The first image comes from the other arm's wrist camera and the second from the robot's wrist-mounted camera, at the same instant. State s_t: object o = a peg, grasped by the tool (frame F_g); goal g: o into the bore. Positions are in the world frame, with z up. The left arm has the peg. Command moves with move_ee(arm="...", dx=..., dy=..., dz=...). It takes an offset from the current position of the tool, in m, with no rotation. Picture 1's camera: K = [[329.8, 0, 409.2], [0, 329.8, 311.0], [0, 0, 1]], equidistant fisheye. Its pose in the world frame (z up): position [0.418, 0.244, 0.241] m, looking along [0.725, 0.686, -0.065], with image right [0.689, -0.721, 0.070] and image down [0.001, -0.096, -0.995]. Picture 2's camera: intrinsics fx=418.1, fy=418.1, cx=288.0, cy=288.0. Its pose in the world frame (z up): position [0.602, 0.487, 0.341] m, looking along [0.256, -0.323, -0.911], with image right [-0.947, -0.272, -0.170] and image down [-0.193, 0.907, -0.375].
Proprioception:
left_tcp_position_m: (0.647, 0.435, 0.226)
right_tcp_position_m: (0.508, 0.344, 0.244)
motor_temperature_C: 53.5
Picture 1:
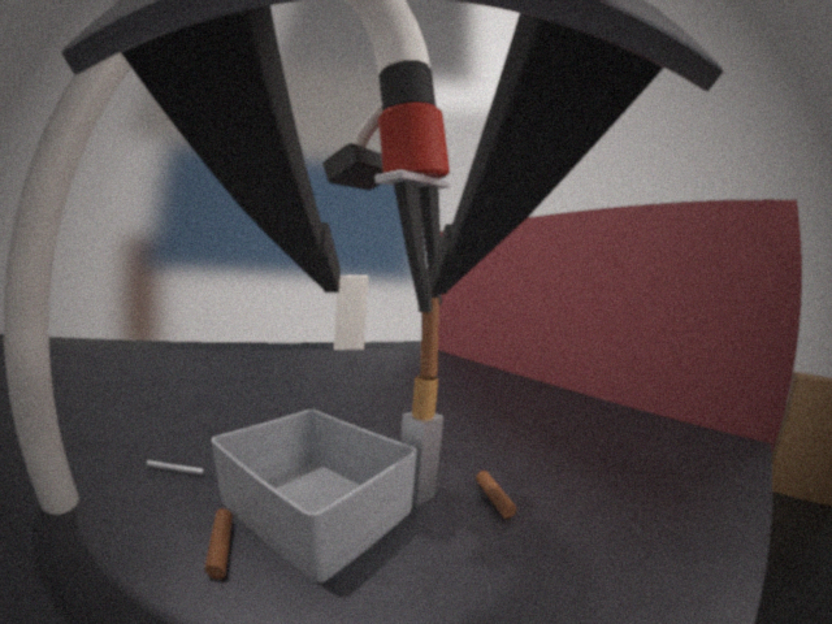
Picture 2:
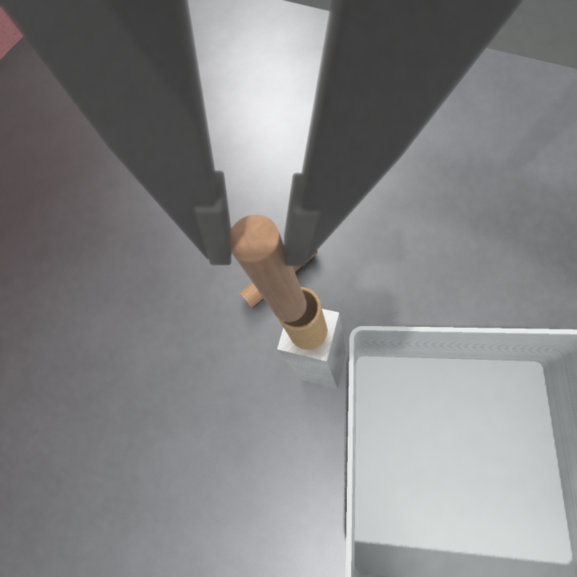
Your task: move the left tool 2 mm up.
move_ee(arm="left", dx=0.000, dy=0.000, dz=0.002)
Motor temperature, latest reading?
53.5 C
